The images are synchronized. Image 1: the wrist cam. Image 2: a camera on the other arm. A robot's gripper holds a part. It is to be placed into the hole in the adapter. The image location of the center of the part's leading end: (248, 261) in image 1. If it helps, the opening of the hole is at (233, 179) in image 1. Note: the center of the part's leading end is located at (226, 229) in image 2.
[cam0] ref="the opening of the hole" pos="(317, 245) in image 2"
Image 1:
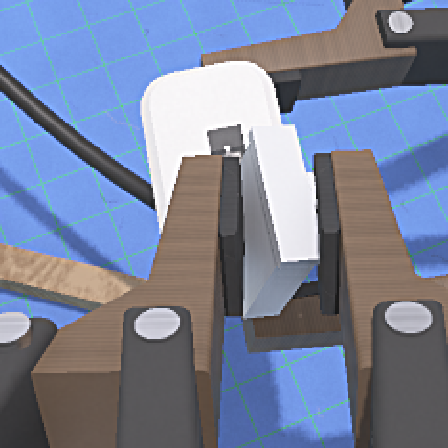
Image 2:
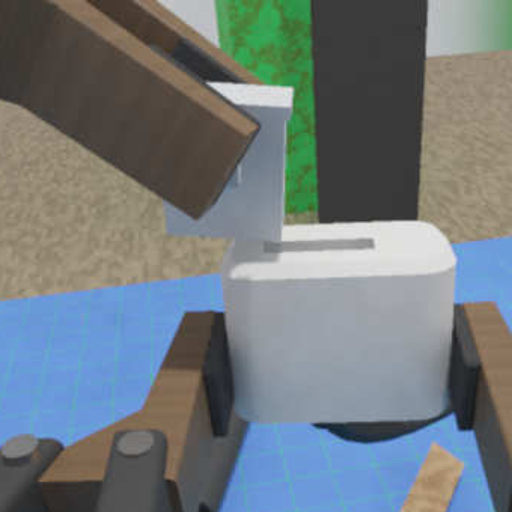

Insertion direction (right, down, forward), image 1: [0.06, 0.32, 0.94]
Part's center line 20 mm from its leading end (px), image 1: (283, 199)
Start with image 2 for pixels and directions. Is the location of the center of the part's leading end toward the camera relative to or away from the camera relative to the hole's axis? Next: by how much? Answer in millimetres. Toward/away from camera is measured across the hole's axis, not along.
Away, 1.6 mm
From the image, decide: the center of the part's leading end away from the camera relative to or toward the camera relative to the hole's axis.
Away
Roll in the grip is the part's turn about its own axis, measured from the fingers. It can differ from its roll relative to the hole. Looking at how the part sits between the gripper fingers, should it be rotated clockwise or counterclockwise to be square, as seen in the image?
Clockwise
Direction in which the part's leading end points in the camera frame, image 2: [-0.05, 0.70, 0.71]
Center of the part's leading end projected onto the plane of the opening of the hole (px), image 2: (228, 248)
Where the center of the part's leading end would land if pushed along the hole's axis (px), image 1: (249, 266)
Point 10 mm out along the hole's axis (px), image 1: (229, 155)
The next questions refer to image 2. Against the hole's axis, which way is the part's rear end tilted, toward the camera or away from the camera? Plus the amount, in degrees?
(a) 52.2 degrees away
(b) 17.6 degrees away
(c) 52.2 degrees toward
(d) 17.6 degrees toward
d
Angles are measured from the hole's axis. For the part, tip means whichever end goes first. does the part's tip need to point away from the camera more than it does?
no
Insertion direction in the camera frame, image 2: [0.05, 0.88, 0.47]
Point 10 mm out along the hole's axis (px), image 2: (315, 183)
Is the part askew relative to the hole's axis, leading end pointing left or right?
Left
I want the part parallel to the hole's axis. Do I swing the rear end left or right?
Left
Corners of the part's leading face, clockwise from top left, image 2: (173, 216), (283, 222), (281, 242), (167, 235)
